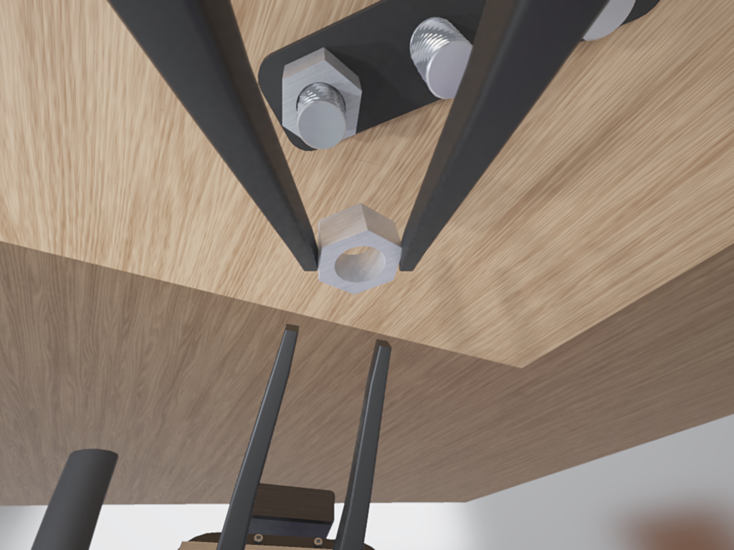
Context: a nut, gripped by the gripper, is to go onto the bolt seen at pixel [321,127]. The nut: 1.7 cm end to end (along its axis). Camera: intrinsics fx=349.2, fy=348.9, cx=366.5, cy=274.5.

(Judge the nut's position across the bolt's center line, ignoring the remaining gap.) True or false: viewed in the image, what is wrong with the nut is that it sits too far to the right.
True
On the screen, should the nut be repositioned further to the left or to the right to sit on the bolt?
It should be repositioned further to the left.
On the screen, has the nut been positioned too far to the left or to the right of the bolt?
It has been positioned too far to the right.
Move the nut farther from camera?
No
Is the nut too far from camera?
Yes
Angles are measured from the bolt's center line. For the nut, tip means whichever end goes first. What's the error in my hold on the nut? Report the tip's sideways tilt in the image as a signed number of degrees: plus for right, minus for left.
-3°
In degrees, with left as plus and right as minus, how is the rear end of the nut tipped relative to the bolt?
-3°
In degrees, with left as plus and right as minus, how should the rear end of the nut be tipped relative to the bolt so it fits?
+3°
